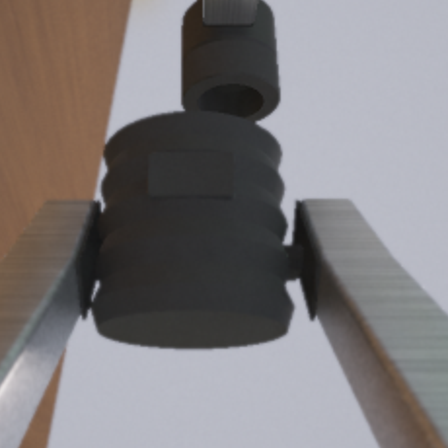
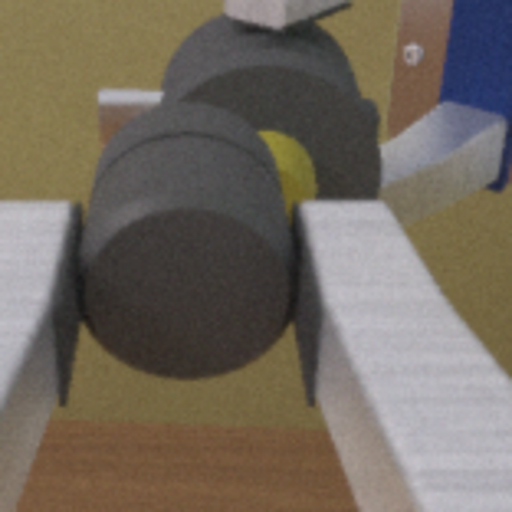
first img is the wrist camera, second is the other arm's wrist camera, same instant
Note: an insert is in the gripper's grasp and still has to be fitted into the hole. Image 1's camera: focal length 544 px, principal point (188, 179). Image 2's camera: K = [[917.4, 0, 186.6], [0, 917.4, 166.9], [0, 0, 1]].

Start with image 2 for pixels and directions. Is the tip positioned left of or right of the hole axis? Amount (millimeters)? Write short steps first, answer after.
Tip at (265, 201), hole at (187, 187)
Gap along the axis ≈ 12.6 mm
Pushed straight in, it lands at (273, 248)
Its miss has a component of 80.7 px right
Scale that way ≈ 7.99 px/mm
Offset = 80.7 / 7.99 = 10.1 mm
=> 10.1 mm right

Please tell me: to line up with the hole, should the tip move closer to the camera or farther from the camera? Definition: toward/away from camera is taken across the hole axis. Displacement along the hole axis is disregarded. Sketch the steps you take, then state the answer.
Image 2: tip at (265, 201), hole at (187, 187)
Image 1: tip at (192, 126), hole at (230, 102)
Let g be the gap along the axis, d the offset away from image 2's camera, and s the offset to the right in image 2
s ≈ 10.1 mm
In image 2 it looks -2.0 mm out along the axis: 0.46 g - 0.88 d + 0.09 s = -2.0
In image 1 it looks 4.3 mm out along the axis: 0.84 g - 0.1 d - 0.53 s = 4.3
Solving: g = 12.7 mm, d = 9.9 mm
=> closer

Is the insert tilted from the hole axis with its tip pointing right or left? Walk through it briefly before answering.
Tip at (265, 201)
30 mm back along its center line: (259, 118)
If it were straight, that would be at (252, 117)
The difference has a component of 7.2 px right
At about 5.93 px/mm, that's 7.2 / 5.93 = 1.2 mm
Its back end leans asin(1.2 / 30) = 2° that way, so its tip points left
=> left

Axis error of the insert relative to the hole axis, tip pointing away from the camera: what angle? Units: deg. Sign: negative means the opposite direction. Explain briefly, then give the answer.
Tip at (265, 201)
30 mm back along its center line: (259, 118)
If it were straight, that would be at (252, 117)
The difference has a component of 1.0 px farther from the camera
At about 5.44 px/mm, that's 1.0 / 5.44 = 0.2 mm
Its back end leans asin(0.2 / 30) = 0° that way
=> 0
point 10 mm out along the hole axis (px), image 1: (231, 141)
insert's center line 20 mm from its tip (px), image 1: (192, 218)
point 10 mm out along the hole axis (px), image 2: (187, 152)
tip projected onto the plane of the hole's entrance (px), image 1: (192, 74)

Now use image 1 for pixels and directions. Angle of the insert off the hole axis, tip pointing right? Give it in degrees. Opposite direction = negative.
0

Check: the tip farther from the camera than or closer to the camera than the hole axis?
closer

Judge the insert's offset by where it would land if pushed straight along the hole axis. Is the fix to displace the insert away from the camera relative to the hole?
Yes
